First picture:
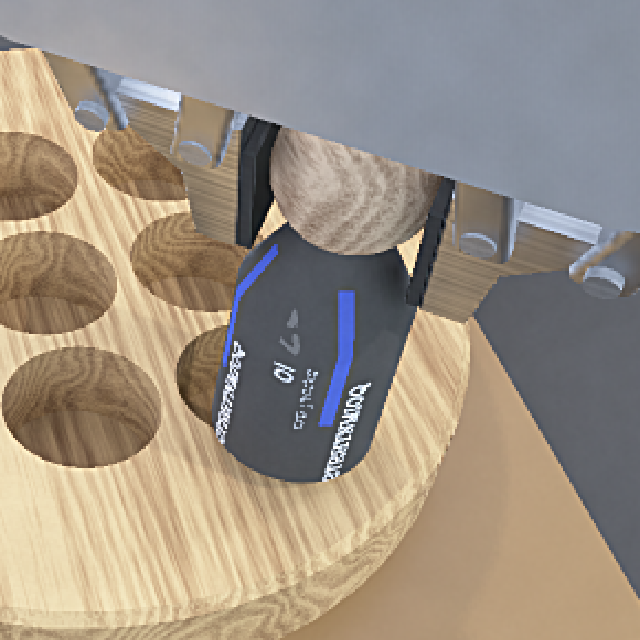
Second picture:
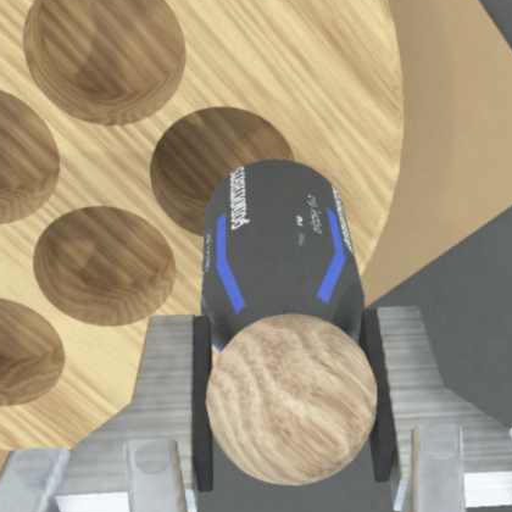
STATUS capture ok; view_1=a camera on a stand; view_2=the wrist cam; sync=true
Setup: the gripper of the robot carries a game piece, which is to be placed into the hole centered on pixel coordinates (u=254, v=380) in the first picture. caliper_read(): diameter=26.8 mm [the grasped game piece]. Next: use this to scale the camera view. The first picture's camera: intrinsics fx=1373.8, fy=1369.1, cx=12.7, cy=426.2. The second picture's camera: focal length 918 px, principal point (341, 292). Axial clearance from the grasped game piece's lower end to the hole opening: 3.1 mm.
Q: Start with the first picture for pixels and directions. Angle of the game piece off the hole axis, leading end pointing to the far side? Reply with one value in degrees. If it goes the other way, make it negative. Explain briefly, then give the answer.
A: Leading end at (291, 421)
50 mm back along its center line: (353, 188)
If it were straight, that would be at (353, 188)
The difference has a component of 0.0 px to the far side
At about 4.63 px/mm, that's 0.0 / 4.63 = 0.0 mm
Its back end leans asin(0.0 / 50) = 0° that way
Answer: 0
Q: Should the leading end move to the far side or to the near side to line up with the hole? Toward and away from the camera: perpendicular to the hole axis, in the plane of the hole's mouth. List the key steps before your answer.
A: The first picture: leading end at (291, 421), hole at (254, 380)
The second picture: leading end at (275, 223), hole at (224, 176)
Let g be the gap along the axis, d the offset away from the first picture's camera, and s the offset to the right in the first picture
s ≈ 7.7 mm
In the first picture it looks -5.4 mm out along the axis: 0.68 g + 0.73 d - 0.02 s = -5.4
In the second picture it looks 8.7 mm out along the axis: 0.41 g - 0.89 d - 0.2 s = 8.7
Solving: g = 3.1 mm, d = -10.1 mm
Answer: far side
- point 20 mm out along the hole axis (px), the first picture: (273, 298)
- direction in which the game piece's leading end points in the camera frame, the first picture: [-0.02, 0.64, 0.77]
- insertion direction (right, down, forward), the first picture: [-0.02, 0.64, 0.77]
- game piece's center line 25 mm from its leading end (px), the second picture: (281, 291)
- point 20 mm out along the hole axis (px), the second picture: (223, 225)
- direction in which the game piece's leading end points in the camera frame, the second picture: [-0.11, -0.52, 0.84]
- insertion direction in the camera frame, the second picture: [-0.11, -0.52, 0.84]
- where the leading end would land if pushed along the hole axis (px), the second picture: (274, 215)
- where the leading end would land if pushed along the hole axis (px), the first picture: (288, 432)
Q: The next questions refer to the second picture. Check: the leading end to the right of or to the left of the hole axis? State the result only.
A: right
